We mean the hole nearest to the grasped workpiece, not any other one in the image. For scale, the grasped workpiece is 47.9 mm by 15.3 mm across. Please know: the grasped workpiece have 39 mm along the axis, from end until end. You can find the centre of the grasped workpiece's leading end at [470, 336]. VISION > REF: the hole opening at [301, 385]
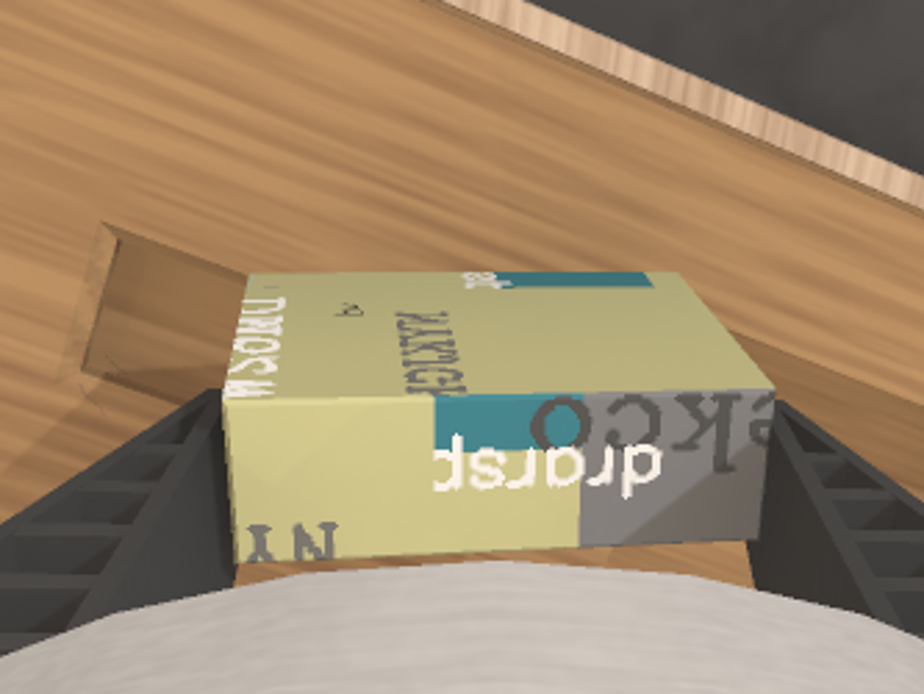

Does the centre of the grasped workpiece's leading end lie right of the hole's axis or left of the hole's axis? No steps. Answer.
right
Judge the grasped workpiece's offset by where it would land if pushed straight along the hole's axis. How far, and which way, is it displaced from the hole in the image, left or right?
17.2 mm right
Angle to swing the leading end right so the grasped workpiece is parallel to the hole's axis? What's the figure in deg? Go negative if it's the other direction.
+7.0
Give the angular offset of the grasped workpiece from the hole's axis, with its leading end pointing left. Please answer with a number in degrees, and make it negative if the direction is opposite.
+7.0
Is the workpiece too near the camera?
Yes
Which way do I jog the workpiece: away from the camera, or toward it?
away
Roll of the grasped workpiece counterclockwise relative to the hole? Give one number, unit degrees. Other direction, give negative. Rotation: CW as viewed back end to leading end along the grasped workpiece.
+20.1
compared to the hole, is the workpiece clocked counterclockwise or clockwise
counterclockwise
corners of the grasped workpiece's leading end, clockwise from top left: [254, 275], [672, 274], [664, 390], [262, 399]
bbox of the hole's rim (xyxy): [74, 242, 519, 512]
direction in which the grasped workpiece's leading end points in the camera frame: [-0.20, -0.41, 0.89]
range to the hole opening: 16.2 cm
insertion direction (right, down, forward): [-0.09, -0.38, 0.92]
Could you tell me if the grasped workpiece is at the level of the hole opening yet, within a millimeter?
no
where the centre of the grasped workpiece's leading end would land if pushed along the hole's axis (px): [471, 319]
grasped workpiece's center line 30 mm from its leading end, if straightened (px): [461, 426]
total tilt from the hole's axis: 7.0°
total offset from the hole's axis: 22.3 mm
